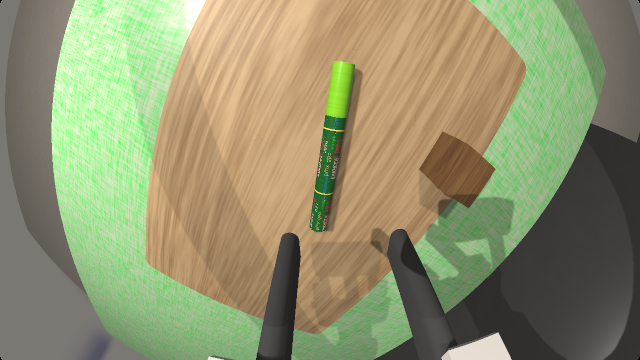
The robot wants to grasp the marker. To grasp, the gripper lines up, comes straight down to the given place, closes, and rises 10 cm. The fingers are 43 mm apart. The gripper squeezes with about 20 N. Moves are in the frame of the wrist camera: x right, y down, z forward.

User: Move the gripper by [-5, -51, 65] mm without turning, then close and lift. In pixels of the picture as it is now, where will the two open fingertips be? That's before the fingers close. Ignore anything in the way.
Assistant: [301, 155] and [357, 154]

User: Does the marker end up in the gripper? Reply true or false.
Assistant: false

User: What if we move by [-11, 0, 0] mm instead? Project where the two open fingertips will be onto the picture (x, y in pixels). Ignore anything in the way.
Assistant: [278, 246] and [366, 244]

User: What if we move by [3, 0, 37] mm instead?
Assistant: [310, 230] and [376, 227]

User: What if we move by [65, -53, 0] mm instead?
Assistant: [429, 139] and [489, 143]

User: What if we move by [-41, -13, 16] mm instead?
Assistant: [231, 213] and [306, 213]

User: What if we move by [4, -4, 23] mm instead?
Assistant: [310, 229] and [383, 226]

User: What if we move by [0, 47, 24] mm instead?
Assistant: [305, 304] and [371, 301]

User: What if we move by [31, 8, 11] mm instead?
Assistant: [358, 254] and [430, 248]

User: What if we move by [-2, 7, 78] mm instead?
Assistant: [306, 227] and [358, 226]
